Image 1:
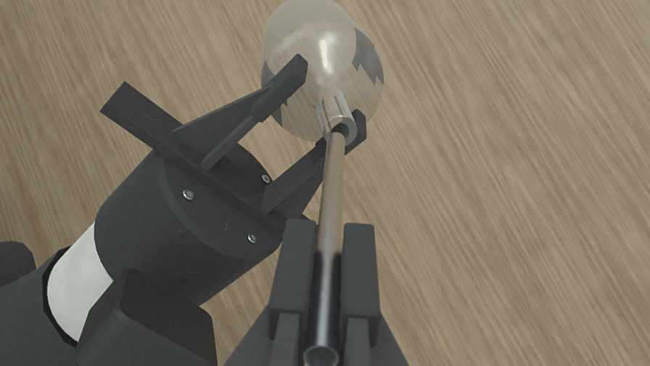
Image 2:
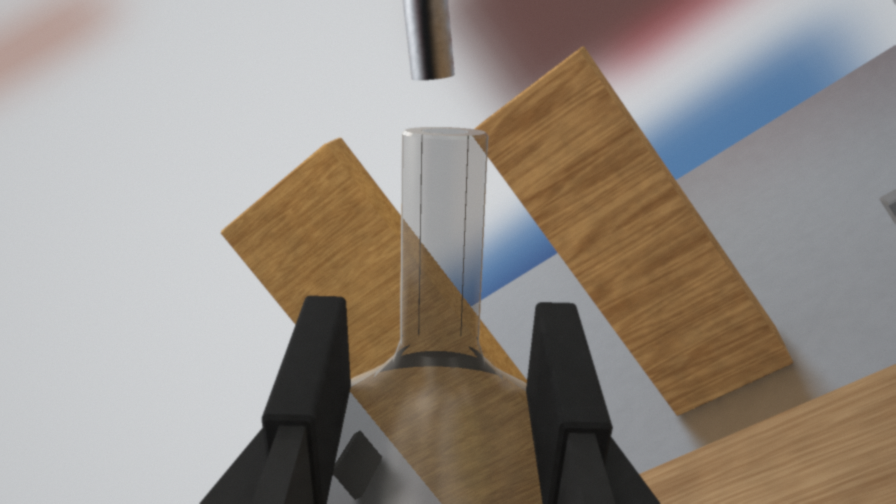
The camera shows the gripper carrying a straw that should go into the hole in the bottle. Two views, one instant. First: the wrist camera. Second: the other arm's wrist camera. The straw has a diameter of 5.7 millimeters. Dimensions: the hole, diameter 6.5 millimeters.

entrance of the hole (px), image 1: [340, 132]
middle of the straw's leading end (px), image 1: [336, 140]
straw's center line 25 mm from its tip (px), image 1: [333, 176]
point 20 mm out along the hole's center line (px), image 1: [349, 158]
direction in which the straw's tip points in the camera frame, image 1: [0.05, -0.48, 0.88]
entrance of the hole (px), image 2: [445, 131]
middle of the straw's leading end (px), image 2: [433, 76]
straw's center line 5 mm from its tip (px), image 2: [429, 36]
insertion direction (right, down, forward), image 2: [-0.03, 0.96, 0.29]
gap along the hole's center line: 7.1 mm
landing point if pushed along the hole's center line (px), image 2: [431, 132]
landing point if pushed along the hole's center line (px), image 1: [333, 131]
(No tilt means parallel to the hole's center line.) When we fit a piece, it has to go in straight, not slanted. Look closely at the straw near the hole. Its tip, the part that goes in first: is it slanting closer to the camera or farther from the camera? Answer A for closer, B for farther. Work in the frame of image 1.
B
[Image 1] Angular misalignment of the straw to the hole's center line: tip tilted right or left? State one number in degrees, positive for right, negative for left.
8
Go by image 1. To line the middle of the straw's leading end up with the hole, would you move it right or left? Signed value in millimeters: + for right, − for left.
2.2
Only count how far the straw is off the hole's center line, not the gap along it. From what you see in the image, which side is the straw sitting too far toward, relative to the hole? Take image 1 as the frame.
The left
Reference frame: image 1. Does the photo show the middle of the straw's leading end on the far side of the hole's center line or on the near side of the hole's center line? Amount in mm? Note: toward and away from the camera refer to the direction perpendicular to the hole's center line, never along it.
0.9 mm to the near side
